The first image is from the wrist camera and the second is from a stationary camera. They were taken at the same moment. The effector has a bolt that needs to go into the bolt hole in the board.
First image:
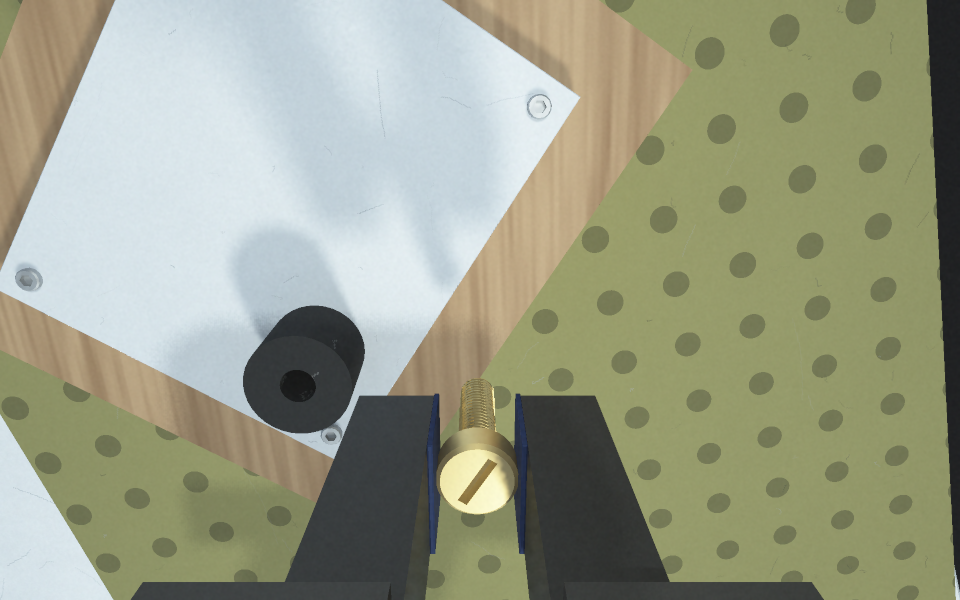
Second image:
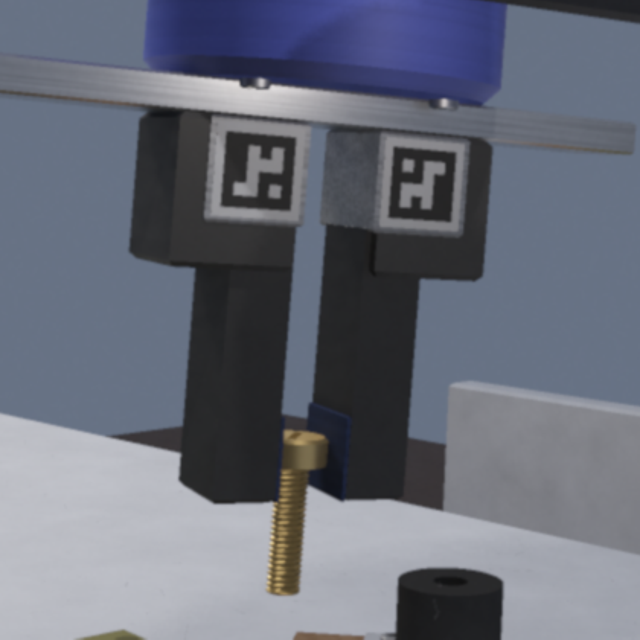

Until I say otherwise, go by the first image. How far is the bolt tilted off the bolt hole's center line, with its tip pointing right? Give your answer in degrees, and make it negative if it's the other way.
2
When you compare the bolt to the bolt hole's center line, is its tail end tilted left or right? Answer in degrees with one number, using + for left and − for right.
2
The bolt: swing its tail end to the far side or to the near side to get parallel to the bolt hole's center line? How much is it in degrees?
1° to the near side
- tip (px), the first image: (477, 392)
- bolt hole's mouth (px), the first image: (297, 386)
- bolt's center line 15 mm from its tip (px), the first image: (477, 436)
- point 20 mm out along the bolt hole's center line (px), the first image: (264, 448)
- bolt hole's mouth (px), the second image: (450, 581)
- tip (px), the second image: (282, 591)
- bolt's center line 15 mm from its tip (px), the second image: (289, 503)
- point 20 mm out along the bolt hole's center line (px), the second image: (455, 469)
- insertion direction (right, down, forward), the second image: [-0.04, 1.00, 0.02]
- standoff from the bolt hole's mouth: 1 mm
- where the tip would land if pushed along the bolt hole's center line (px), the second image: (282, 595)
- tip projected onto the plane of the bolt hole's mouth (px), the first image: (477, 390)
